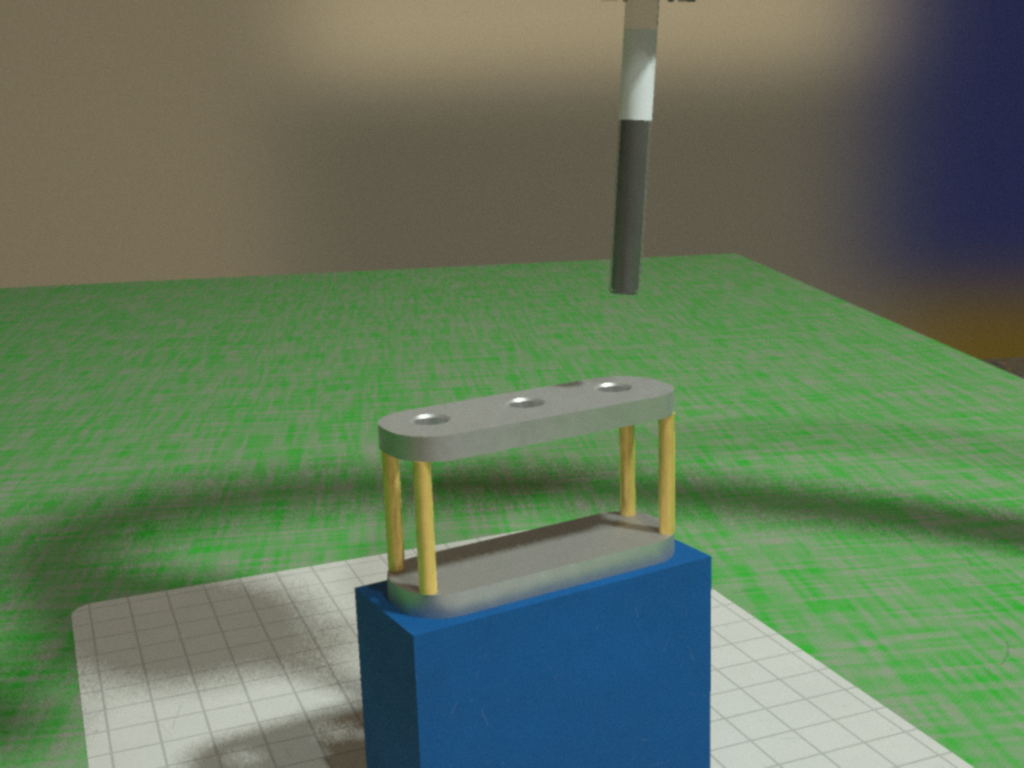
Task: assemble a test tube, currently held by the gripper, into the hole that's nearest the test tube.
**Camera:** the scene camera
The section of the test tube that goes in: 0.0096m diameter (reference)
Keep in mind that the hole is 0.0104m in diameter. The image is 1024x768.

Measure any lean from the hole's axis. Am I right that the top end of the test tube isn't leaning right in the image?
No
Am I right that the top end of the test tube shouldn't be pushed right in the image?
Yes
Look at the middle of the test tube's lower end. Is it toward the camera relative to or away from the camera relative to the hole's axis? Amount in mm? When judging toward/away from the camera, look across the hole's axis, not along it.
2.4 mm toward
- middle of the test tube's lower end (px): (624, 292)
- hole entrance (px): (612, 387)
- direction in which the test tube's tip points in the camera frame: [-0.04, 0.98, 0.20]
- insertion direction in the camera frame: [0.03, 0.97, 0.23]
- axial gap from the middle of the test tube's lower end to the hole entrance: 29.7 mm
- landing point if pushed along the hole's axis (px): (625, 389)
